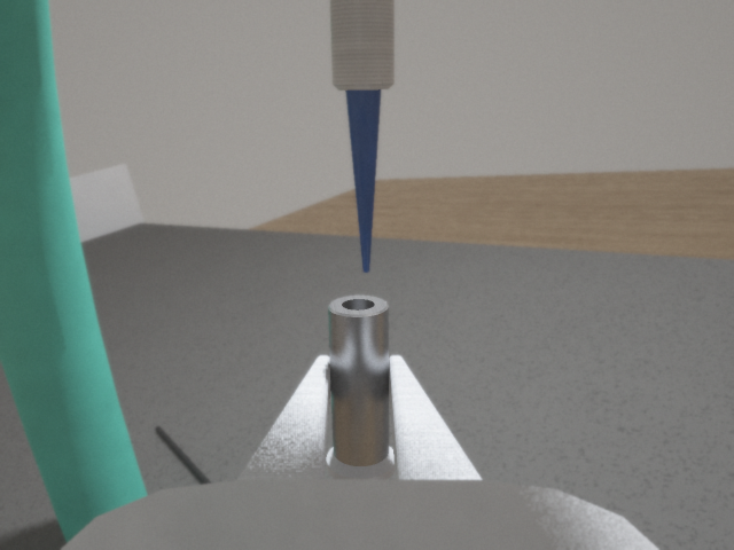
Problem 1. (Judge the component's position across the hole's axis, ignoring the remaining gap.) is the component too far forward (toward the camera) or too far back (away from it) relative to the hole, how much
too far forward, 7 mm

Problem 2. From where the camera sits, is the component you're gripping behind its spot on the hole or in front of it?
In front

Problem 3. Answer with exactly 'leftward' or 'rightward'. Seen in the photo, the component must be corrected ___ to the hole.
leftward
